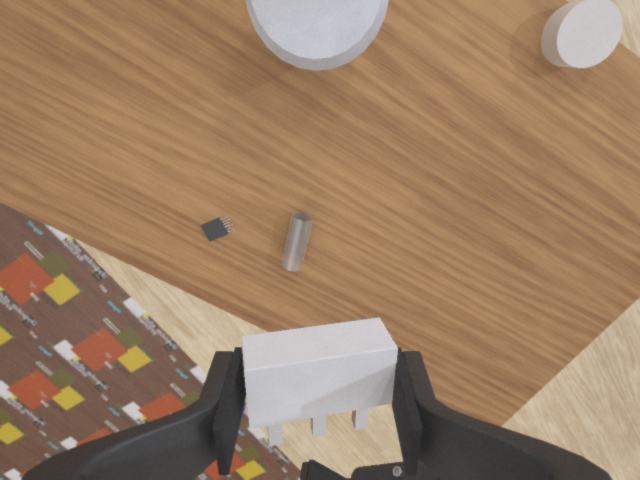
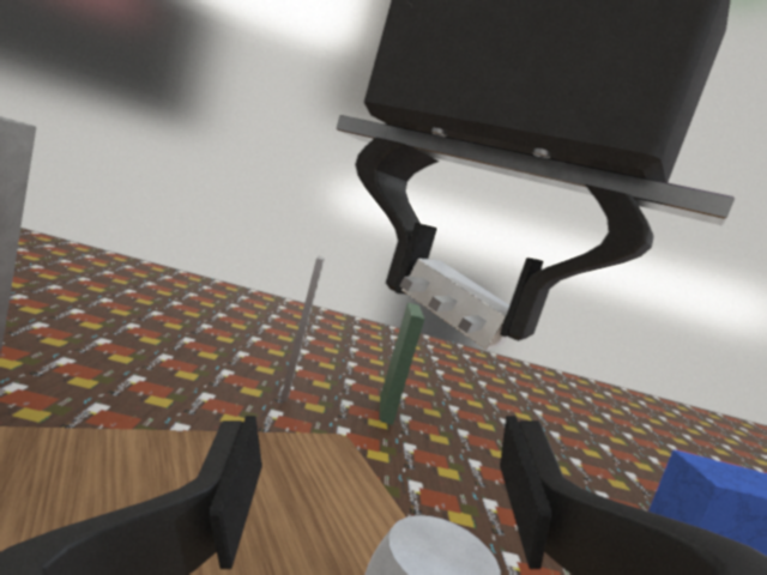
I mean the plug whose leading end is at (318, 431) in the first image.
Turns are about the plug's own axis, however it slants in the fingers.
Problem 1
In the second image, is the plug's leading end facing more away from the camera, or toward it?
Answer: toward
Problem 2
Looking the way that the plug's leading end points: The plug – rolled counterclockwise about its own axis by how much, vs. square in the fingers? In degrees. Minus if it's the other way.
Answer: 13
